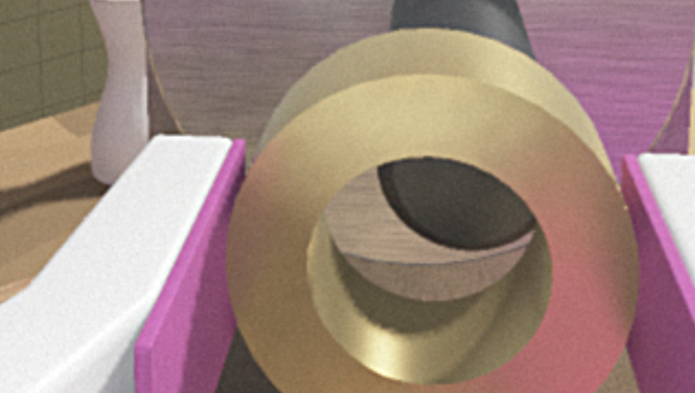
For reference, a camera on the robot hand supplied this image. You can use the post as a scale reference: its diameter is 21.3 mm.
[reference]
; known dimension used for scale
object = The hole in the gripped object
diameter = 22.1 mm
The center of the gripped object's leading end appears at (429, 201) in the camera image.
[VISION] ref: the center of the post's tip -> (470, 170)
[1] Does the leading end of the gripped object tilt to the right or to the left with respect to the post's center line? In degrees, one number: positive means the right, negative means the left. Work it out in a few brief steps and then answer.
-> Leading end at (429, 201)
10 mm back along its center line: (428, 250)
If it were straight, that would be at (430, 250)
The difference has a component of 1.3 px to the left
At about 10.68 px/mm, that's 1.3 / 10.68 = 0.1 mm
Its tail end leans asin(0.1 / 10) = 1° that way, so its leading end points to the right
Final answer: +1
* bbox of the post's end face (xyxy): [393, 96, 549, 243]
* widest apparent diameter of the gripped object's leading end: 361 px
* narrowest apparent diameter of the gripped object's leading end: 335 px
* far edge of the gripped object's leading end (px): (439, 366)
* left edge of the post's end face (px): (393, 173)
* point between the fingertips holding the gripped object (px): (429, 225)
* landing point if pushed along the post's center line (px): (429, 165)
